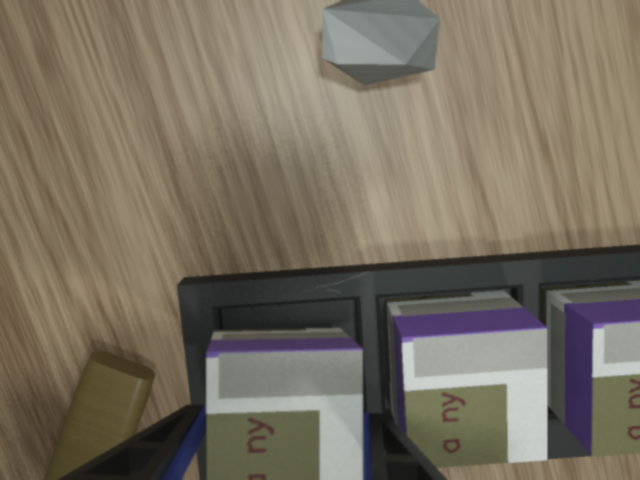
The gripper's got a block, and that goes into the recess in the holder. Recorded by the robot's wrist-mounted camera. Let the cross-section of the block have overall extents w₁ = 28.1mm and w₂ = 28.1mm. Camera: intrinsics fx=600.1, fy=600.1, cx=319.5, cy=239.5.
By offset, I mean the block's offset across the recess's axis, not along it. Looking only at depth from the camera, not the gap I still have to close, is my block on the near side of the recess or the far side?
It's on the far side.
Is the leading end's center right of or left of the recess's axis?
Left
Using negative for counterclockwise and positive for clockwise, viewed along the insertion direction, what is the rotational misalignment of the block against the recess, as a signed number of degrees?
+5°
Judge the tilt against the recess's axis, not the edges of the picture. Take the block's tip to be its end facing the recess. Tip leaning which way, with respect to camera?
Away from the camera.
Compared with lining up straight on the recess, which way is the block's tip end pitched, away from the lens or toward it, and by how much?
Away from the lens, 12°
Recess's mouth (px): (292, 371)
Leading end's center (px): (277, 391)
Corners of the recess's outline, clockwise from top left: (216, 310), (356, 300), (364, 429), (230, 439)
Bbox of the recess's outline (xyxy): [216, 300, 364, 439]
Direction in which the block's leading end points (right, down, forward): [-0.12, 0.01, 0.99]
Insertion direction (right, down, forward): [-0.01, -0.18, 0.98]
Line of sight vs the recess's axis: 23°
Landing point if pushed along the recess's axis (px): (279, 382)
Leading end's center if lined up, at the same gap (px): (291, 380)
